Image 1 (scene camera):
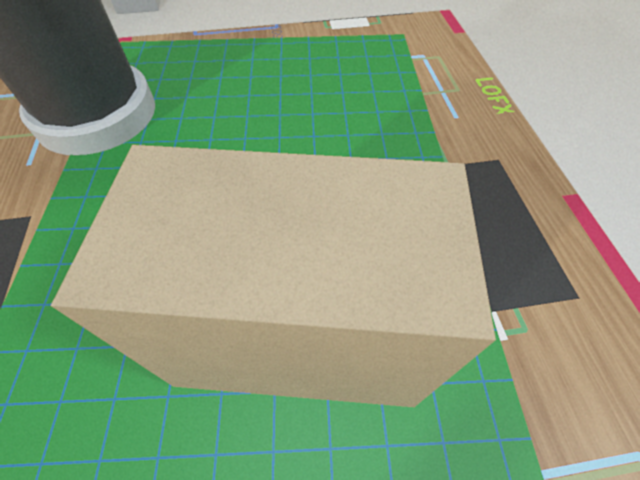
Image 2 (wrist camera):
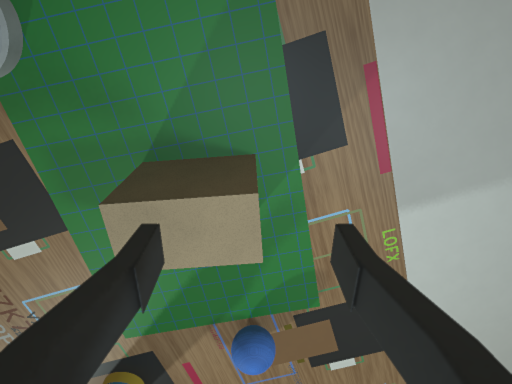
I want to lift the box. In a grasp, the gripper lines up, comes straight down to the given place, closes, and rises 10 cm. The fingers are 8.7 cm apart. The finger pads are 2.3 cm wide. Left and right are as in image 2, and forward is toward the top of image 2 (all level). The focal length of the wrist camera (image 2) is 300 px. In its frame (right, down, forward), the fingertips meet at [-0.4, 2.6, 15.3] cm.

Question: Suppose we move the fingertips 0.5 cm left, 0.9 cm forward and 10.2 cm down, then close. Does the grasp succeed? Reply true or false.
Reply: false

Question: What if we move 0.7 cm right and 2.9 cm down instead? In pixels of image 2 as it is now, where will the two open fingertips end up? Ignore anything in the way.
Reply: [186, 216] and [331, 216]

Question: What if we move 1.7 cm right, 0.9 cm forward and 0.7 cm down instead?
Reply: [196, 220] and [363, 220]
